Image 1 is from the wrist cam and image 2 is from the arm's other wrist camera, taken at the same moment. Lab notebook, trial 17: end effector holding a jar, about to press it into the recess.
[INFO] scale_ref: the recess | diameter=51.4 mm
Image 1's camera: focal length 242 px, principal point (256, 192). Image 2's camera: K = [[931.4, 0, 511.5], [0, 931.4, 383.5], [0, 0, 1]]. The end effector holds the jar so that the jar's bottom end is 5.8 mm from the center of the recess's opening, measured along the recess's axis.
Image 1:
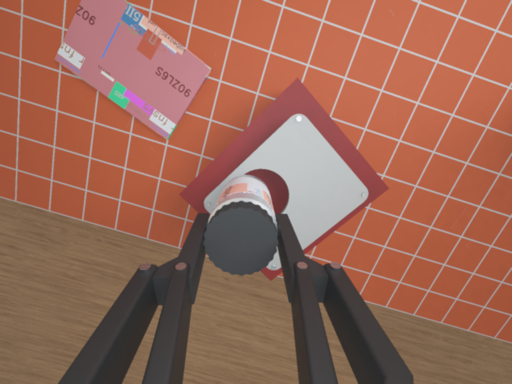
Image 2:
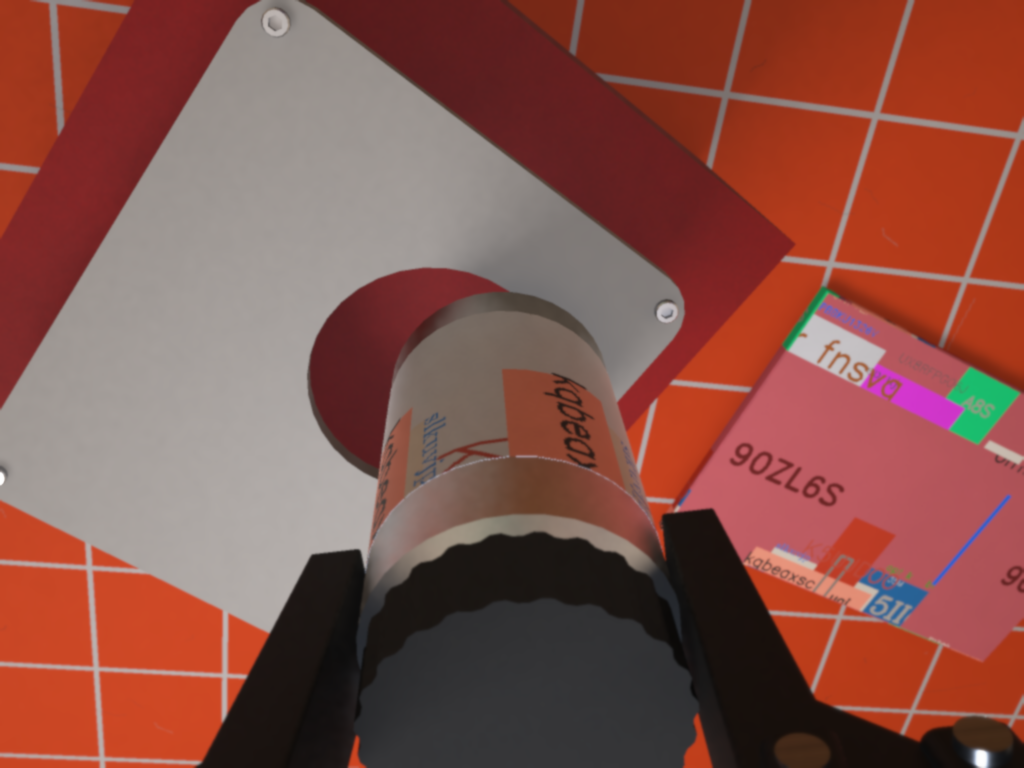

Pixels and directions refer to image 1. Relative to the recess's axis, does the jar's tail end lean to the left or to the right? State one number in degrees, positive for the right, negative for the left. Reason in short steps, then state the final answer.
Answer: Leading end at (246, 198)
50 mm back along its center line: (243, 218)
If it were straight, that would be at (241, 219)
The difference has a component of 2.0 px to the right
At about 1.44 px/mm, that's 2.0 / 1.44 = 1.4 mm
Its tail end leans asin(1.4 / 50) = 2° that way, so its leading end points to the left
So: 2
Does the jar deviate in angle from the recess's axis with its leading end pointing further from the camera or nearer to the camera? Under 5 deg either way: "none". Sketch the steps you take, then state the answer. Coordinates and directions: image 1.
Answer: Leading end at (246, 198)
50 mm back along its center line: (243, 218)
If it were straight, that would be at (241, 219)
The difference has a component of 1.5 px nearer to the camera
At about 1.34 px/mm, that's 1.5 / 1.34 = 1.1 mm
Its tail end leans asin(1.1 / 50) = 1° that way, so its leading end points further from the camera
So: none
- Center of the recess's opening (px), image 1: (261, 196)
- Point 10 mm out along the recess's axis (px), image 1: (261, 199)
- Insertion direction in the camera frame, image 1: [0.02, -0.28, 0.96]
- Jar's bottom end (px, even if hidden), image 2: (500, 387)
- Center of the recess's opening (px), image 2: (433, 385)
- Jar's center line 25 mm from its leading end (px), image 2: (505, 453)
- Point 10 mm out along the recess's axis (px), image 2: (433, 408)
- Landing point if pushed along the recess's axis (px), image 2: (498, 374)
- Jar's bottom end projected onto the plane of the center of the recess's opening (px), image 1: (246, 196)
